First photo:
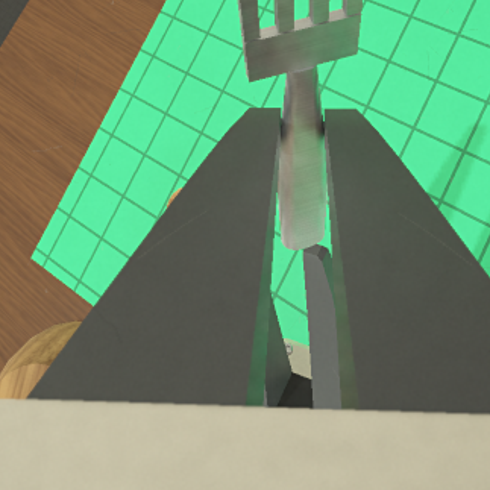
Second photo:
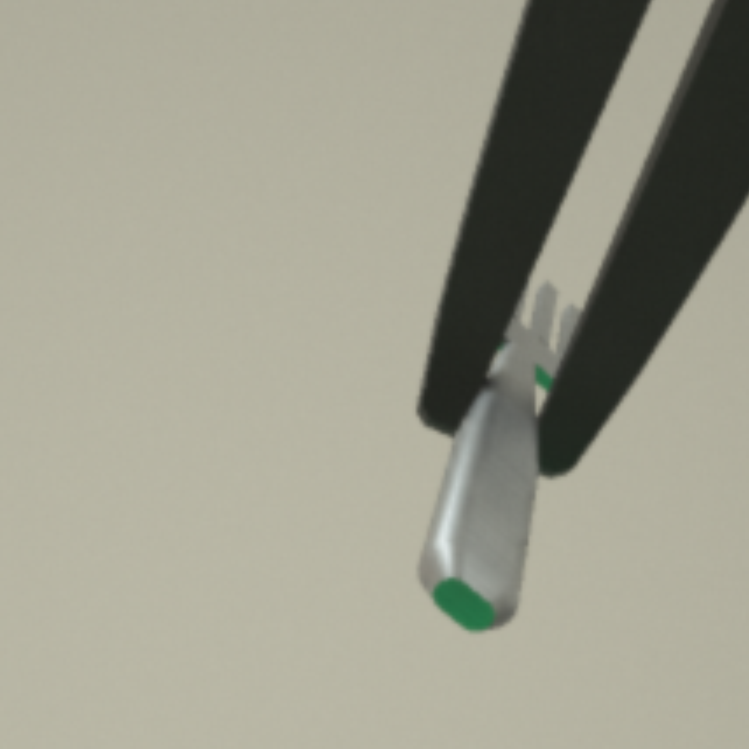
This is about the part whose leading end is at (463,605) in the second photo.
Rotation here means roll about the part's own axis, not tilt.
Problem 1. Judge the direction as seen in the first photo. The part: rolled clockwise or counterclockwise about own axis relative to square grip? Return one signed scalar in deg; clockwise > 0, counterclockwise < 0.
-18
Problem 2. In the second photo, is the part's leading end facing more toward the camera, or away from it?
toward
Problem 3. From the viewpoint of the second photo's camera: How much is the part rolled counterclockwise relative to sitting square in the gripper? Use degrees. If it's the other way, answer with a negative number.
-18
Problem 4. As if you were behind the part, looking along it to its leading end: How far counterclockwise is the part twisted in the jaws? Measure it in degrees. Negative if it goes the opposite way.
18
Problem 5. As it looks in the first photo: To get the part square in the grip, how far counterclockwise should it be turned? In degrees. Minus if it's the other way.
-18
